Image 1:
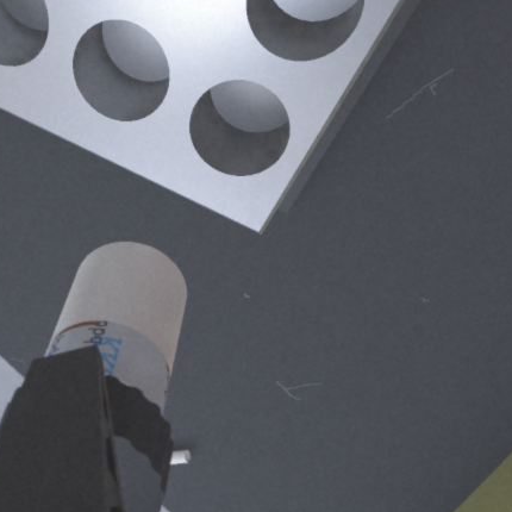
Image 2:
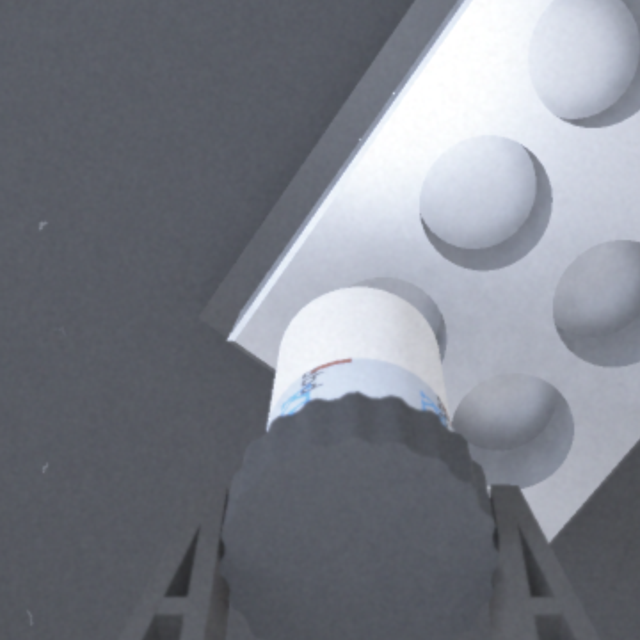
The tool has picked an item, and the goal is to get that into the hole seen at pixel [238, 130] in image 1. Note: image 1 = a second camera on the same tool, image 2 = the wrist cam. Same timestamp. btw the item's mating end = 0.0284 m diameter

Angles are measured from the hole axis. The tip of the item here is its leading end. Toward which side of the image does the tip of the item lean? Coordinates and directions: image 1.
Left
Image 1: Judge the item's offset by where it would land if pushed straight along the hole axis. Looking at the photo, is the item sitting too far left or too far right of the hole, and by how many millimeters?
Too far left, 9 mm
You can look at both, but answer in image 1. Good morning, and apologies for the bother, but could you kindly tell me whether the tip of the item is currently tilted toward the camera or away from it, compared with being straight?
Away
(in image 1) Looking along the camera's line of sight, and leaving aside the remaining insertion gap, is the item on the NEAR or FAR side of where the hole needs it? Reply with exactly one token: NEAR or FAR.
FAR
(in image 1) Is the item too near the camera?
No
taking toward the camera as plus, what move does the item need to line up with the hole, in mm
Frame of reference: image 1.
+12 mm
